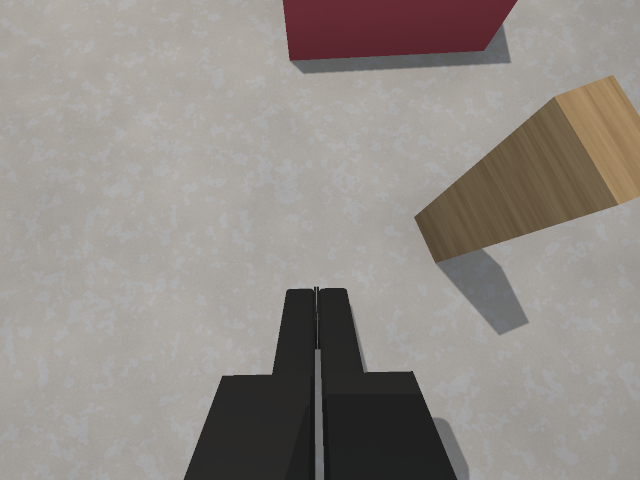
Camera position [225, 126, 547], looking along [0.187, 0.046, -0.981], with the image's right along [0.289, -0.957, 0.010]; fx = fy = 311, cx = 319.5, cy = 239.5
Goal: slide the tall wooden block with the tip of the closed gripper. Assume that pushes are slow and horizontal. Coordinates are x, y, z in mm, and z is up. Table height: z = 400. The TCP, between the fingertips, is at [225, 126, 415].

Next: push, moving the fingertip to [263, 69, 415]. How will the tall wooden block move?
It slides, and turns counterclockwise by about 55° (seen from above).

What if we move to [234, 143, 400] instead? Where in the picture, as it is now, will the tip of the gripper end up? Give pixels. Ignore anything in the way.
[288, 270]

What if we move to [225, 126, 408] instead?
[316, 299]
